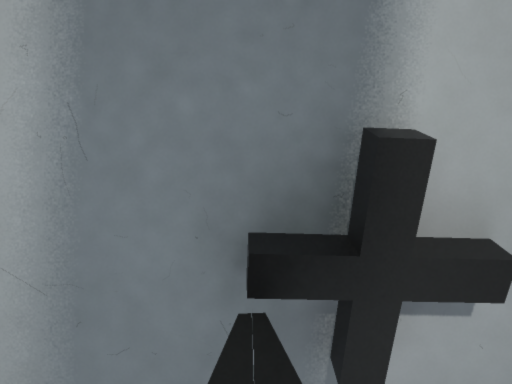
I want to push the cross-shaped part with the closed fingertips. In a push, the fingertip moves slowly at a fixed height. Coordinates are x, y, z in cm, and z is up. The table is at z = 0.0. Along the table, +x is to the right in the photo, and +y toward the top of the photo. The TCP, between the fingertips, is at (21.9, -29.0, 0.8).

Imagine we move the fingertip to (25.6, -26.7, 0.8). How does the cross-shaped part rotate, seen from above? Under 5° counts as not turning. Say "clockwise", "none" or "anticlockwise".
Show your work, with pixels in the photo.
The push goes from (252, 319) to (362, 261).
In the photo, it goes mostly right.
The center of mass is at (374, 267).
The push's line passes above the center of mass.
Pushing right, above the center of mass, turns it clockwise.
Answer: clockwise
